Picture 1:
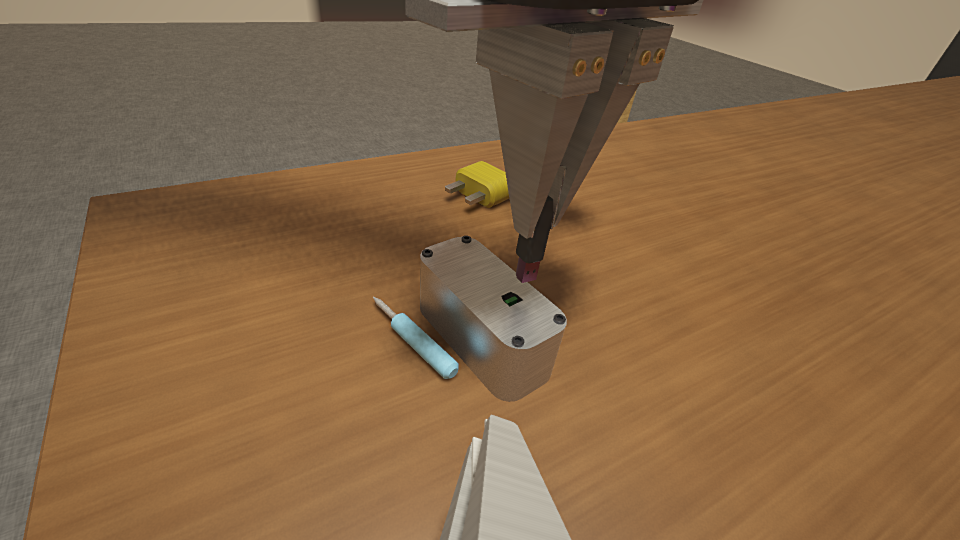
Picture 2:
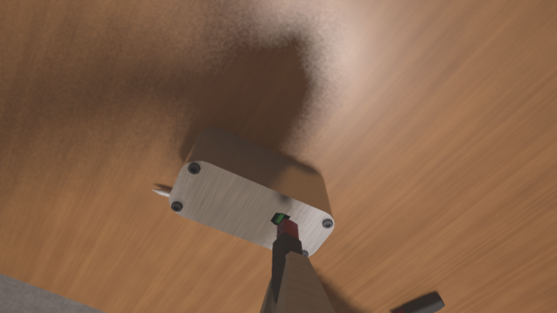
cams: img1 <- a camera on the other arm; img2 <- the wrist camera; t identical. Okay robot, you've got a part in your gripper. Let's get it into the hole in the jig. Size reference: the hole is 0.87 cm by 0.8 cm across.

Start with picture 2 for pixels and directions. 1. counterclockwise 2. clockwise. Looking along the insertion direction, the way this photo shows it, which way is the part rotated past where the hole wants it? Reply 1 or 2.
2

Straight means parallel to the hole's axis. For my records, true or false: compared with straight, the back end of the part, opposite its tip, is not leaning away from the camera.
True

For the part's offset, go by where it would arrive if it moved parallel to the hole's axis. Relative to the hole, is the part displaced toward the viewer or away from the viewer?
Toward the viewer

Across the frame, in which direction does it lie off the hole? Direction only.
right
